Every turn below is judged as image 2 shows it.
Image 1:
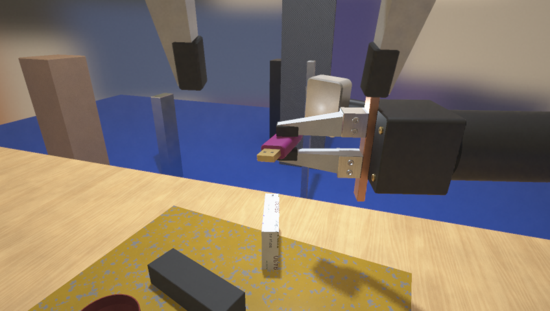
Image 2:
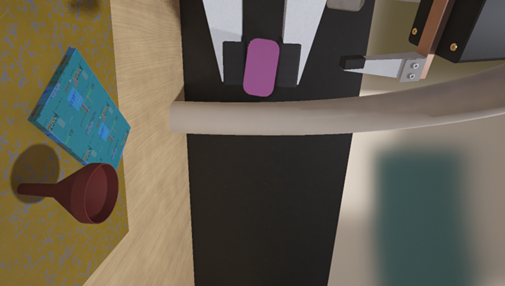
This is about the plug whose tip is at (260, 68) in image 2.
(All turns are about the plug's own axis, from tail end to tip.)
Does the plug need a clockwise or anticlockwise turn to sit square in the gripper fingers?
Anticlockwise
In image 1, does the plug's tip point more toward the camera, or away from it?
Toward
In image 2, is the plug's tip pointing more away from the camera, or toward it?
Away
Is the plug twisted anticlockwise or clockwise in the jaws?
Clockwise
